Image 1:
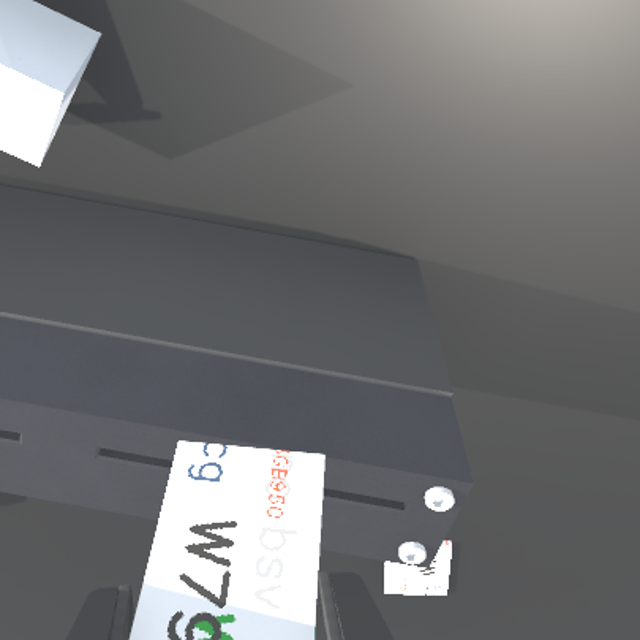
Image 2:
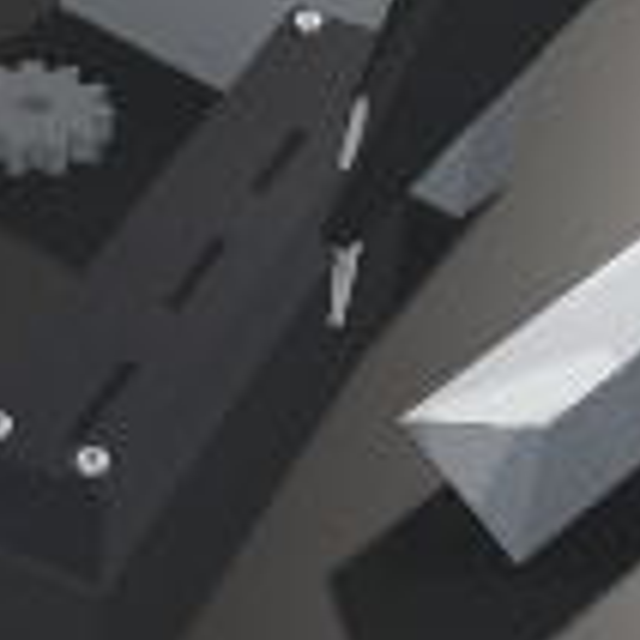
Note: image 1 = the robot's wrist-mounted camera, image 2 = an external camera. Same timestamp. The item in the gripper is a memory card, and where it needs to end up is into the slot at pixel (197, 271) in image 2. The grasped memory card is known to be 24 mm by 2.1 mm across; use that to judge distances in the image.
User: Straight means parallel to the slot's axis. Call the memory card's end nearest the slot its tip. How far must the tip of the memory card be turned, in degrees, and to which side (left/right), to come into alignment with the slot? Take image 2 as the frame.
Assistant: 3 degrees, left

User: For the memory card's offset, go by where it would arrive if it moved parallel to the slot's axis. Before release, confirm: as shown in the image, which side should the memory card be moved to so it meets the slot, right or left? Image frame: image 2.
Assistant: Left

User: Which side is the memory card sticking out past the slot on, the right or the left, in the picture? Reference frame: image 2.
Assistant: right

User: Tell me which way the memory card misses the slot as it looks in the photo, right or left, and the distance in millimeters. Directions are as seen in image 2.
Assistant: Right, 26.9 millimeters

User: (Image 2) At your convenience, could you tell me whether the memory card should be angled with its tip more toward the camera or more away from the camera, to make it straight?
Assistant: Away

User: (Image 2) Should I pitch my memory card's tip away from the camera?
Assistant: Yes.

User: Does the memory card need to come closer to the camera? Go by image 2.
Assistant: No.

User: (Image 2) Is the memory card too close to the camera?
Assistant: Yes.

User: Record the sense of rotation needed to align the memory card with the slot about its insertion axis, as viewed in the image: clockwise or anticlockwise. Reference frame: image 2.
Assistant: clockwise

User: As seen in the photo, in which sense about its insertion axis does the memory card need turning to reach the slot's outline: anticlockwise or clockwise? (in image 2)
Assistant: clockwise
